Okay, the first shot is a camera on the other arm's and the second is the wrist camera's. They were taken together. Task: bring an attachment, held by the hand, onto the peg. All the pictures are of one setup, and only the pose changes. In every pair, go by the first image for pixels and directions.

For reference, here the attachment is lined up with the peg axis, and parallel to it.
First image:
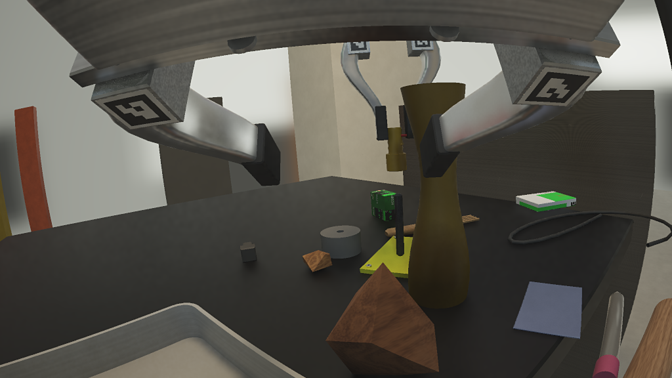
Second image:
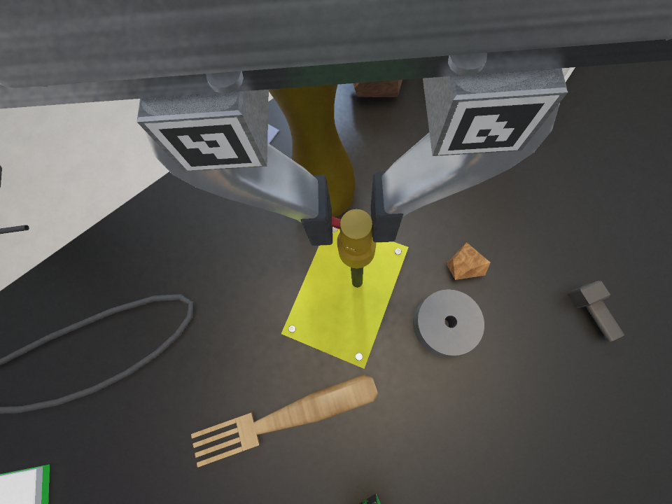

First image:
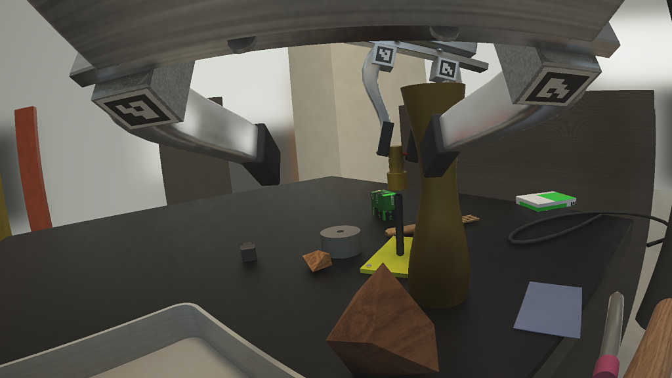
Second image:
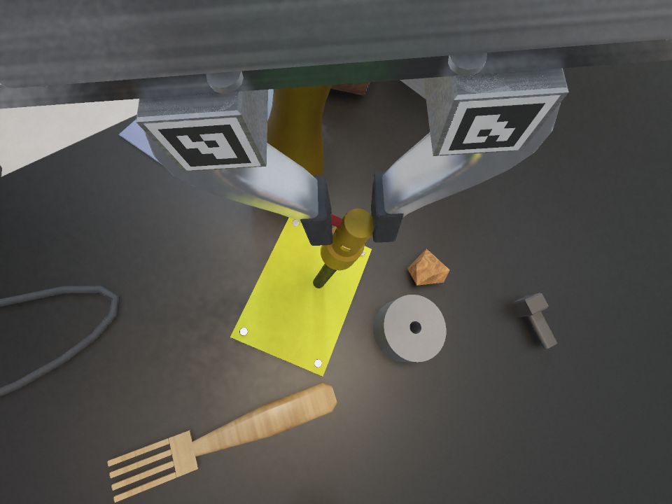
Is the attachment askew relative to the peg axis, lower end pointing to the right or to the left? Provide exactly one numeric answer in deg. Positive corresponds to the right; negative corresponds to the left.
1
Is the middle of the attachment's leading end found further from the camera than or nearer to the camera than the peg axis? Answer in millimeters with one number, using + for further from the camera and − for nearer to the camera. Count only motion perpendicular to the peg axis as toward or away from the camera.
-1.7
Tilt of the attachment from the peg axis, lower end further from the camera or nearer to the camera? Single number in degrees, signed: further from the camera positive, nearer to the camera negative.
2
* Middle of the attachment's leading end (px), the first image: (398, 188)
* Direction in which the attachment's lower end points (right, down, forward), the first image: [0.11, 0.97, 0.21]

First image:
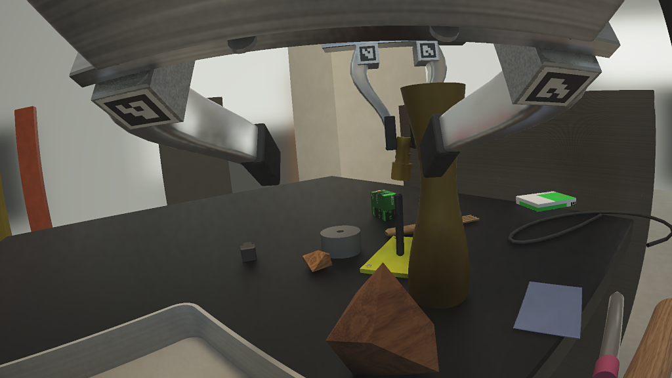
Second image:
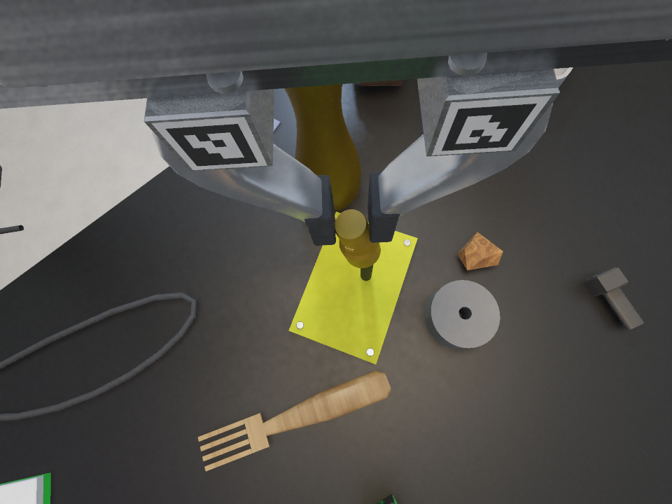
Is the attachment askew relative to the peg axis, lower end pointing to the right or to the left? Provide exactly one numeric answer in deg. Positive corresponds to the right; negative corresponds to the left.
-8
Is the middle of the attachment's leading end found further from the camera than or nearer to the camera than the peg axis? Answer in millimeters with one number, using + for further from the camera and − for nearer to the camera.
2.8
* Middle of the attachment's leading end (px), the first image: (400, 179)
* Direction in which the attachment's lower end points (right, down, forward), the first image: [-0.05, 0.98, 0.19]

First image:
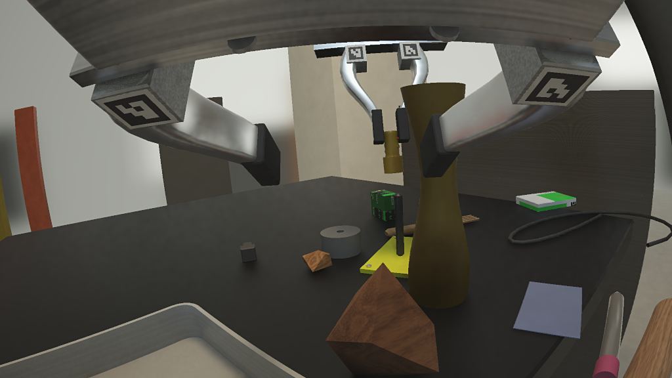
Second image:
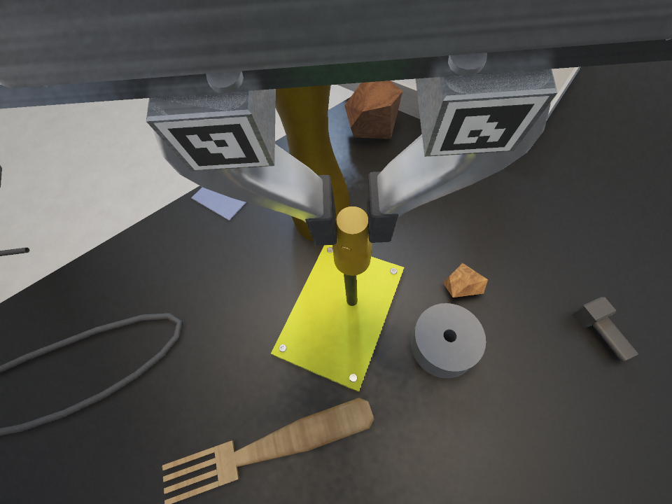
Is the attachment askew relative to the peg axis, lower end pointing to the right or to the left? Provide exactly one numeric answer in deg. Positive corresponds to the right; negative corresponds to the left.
2
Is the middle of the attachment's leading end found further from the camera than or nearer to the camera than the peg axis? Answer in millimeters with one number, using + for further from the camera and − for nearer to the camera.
7.2
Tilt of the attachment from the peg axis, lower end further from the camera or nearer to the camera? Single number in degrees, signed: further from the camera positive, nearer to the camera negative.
-4
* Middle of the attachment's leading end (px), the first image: (394, 172)
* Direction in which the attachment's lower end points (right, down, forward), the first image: [0.10, 0.99, 0.10]

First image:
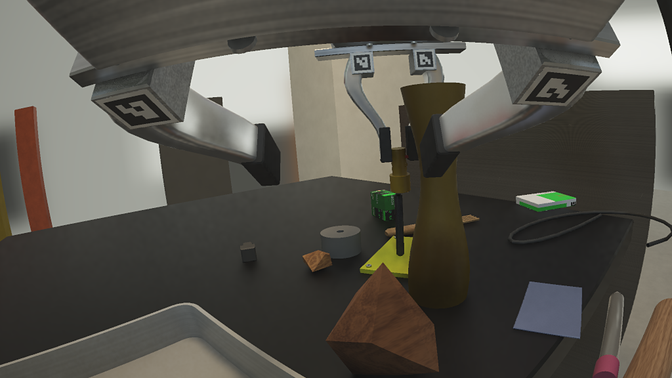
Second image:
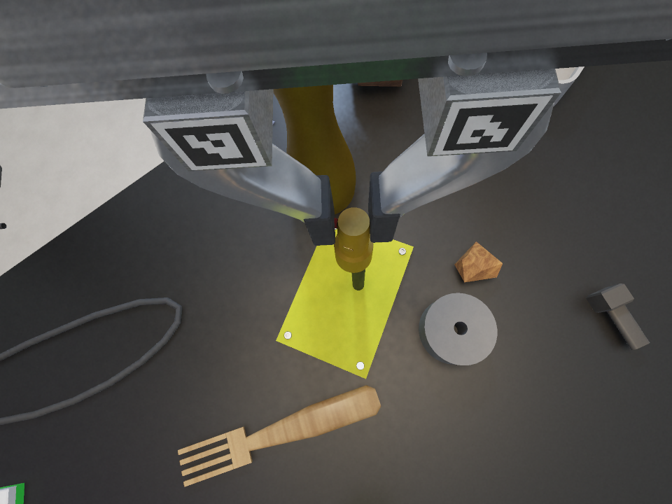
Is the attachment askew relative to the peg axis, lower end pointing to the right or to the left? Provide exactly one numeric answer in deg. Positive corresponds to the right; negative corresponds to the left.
0
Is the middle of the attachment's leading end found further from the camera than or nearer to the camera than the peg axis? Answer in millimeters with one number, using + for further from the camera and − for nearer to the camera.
-2.5
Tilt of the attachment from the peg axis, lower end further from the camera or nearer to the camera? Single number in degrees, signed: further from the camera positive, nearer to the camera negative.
6
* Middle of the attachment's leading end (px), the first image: (400, 190)
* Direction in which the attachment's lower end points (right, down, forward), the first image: [0.11, 0.96, 0.27]
